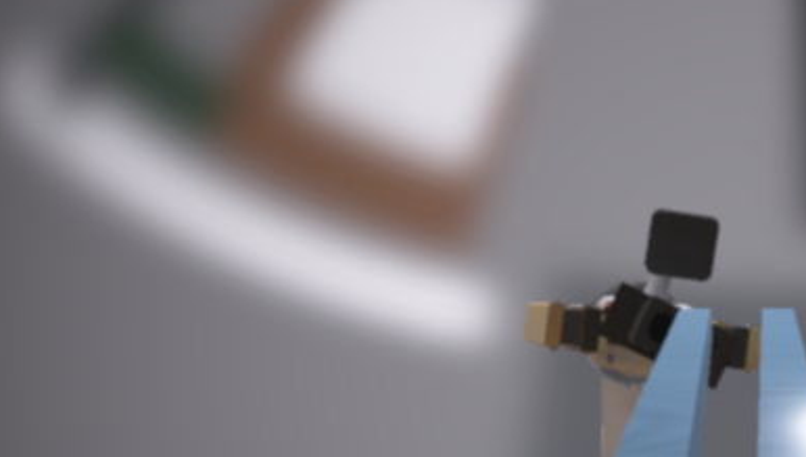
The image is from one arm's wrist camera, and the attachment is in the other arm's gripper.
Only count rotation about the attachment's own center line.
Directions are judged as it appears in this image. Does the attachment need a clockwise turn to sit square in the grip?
No

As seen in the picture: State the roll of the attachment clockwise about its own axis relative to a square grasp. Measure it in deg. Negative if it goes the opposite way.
+18
